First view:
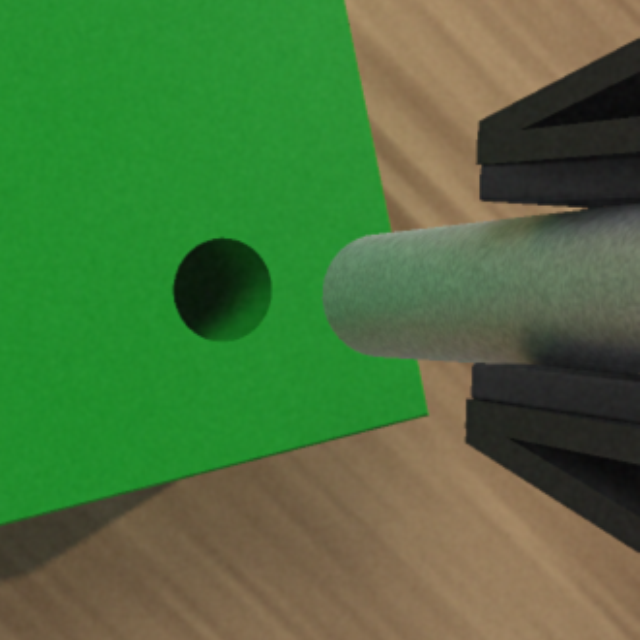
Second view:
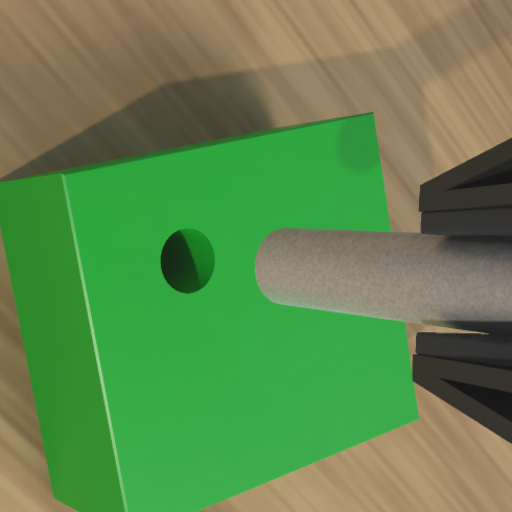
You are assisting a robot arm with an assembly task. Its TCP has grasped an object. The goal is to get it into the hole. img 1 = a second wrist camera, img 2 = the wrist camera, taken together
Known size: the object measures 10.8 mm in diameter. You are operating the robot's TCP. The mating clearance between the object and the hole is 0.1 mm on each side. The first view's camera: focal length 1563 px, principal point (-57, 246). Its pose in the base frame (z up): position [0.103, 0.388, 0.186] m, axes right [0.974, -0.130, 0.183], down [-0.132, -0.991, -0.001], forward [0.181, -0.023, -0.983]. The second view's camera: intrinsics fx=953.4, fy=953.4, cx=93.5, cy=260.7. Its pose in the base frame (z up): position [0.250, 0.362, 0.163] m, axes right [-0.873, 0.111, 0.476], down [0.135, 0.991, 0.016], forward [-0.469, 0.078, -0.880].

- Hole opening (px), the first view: (222, 290)
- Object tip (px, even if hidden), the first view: (376, 295)
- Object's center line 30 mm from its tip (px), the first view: (556, 290)
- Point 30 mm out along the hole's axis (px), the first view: (346, 299)
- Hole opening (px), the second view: (188, 260)
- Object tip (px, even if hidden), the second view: (280, 265)
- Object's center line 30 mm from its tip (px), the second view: (458, 281)
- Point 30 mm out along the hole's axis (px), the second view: (307, 264)
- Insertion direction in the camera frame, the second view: [-0.48, -0.02, 0.88]
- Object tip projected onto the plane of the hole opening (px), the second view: (170, 262)
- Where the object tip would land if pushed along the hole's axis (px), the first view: (255, 287)
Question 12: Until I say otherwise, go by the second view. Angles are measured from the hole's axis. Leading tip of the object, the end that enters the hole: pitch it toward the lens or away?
Away
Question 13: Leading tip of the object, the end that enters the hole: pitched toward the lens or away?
Toward the lens
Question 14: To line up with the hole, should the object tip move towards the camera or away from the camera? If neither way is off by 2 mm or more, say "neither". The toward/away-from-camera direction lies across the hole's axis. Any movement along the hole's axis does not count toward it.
Away
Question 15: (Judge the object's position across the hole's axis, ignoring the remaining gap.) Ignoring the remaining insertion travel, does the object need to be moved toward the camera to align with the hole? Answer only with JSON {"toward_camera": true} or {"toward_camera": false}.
{"toward_camera": false}
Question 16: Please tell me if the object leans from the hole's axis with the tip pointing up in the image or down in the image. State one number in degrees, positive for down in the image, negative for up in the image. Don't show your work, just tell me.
-2
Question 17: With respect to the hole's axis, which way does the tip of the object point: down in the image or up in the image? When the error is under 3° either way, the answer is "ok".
ok
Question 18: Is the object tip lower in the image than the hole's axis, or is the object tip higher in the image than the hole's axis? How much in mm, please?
Lower, 0.3 mm
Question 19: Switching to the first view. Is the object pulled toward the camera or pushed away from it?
pushed
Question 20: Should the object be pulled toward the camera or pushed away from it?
pulled
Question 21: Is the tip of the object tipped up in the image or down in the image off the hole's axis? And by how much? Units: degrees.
Down, 2°
